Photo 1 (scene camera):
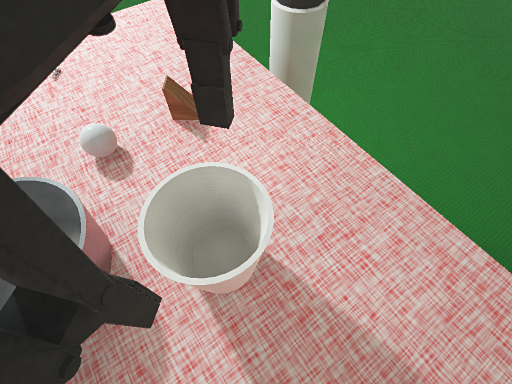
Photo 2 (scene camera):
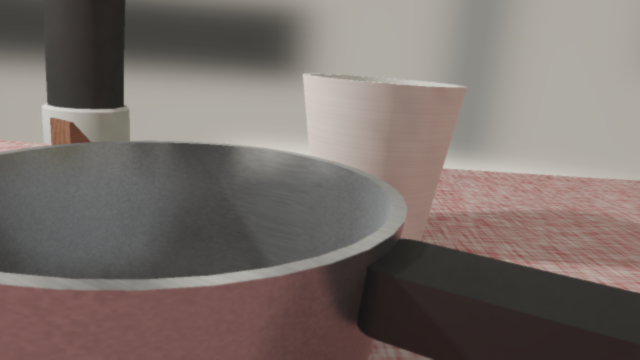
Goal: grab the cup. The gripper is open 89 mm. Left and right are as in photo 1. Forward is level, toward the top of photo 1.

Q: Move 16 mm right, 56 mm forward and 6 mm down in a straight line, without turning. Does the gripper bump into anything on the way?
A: No
